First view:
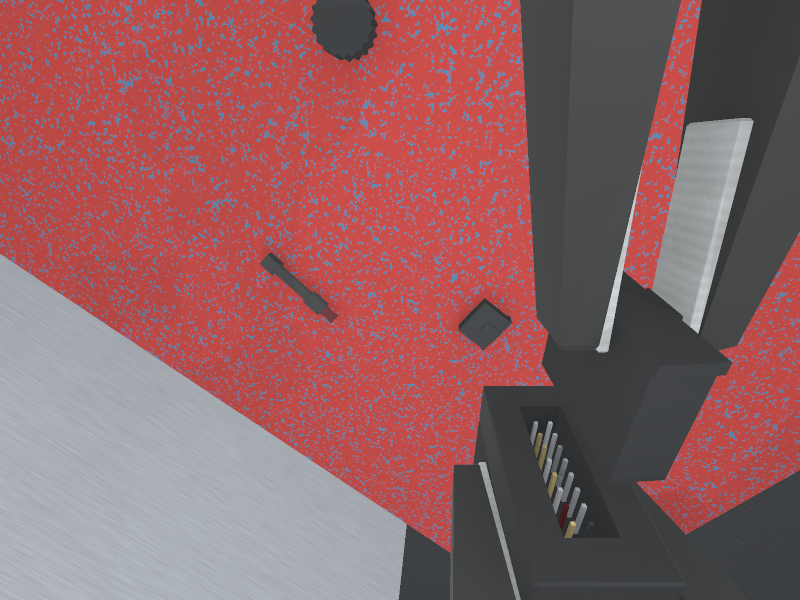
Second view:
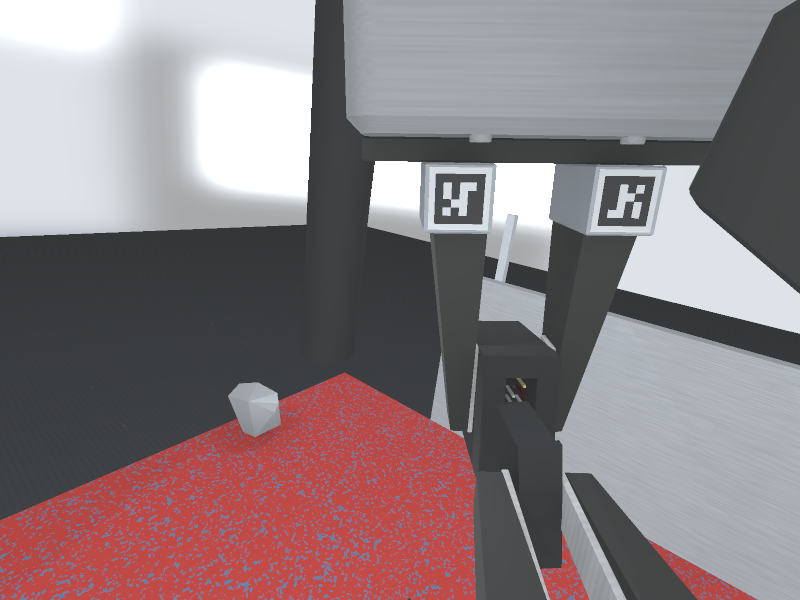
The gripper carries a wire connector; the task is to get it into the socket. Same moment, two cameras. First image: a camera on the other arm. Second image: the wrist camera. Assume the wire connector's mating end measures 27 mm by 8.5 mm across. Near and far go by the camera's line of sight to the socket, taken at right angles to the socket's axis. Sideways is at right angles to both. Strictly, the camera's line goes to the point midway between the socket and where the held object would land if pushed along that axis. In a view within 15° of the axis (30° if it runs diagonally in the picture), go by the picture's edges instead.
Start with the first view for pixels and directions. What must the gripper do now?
Turn the wire connector 4 deg clockwise, as seen from its rear end. Move the wire connector 2 mm left and 5 mm to the near side. Then push it straight in.
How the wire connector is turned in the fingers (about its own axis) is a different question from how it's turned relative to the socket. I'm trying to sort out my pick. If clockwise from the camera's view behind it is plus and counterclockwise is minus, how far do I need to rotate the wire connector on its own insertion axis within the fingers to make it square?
4°
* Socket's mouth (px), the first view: [562, 461]
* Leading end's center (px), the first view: [592, 413]
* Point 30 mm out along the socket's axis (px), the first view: [602, 325]
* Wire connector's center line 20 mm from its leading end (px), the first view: [623, 319]
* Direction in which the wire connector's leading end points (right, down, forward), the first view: [0.00, 0.87, 0.50]
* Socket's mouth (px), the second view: [518, 423]
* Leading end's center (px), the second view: [511, 449]
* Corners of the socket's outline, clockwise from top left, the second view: [506, 378], [537, 378], [531, 467], [501, 466]
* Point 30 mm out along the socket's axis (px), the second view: [558, 490]
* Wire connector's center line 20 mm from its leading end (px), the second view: [535, 499]
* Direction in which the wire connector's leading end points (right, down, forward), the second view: [0.00, -0.16, 0.99]
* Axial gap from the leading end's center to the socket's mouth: 9 mm
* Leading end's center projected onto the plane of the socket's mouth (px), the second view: [502, 431]
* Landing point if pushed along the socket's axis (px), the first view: [581, 449]
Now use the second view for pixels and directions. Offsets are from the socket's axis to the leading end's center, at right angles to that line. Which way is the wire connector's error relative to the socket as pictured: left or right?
Left
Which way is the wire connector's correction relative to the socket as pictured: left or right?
Right
